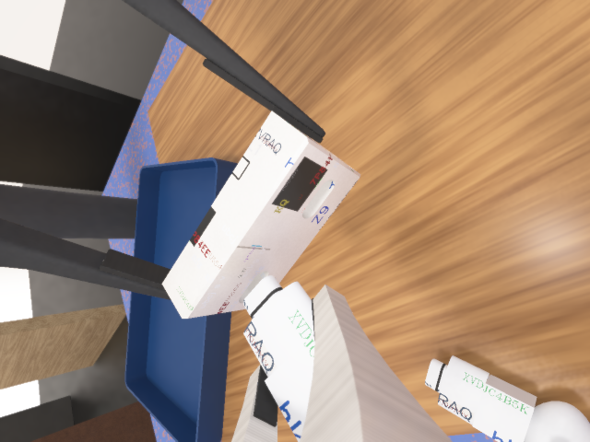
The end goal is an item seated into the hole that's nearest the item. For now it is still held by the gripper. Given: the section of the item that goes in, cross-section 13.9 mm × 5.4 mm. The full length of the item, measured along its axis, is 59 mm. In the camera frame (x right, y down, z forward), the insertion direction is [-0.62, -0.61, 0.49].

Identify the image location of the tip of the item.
[258, 289]

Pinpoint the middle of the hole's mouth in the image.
[253, 287]

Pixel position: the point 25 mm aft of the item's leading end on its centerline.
[303, 360]

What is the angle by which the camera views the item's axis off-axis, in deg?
67.4°

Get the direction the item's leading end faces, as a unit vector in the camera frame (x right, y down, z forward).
[-0.56, -0.68, 0.48]

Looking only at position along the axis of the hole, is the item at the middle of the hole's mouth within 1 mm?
No

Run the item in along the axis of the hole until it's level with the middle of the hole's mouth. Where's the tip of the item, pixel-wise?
[245, 273]

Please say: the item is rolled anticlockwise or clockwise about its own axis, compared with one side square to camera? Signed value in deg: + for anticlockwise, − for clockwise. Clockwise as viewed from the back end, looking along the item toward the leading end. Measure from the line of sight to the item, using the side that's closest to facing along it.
33.7

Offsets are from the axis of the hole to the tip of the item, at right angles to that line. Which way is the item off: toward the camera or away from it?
Toward the camera, 12 mm.

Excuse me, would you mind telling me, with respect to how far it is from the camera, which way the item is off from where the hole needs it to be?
Too near the camera

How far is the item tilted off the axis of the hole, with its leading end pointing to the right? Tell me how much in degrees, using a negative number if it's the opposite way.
4.9

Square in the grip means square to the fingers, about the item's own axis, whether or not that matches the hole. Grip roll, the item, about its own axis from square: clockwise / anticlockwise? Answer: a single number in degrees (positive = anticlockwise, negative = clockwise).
0.0

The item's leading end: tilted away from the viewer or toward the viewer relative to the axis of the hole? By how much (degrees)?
Toward, 2.2°
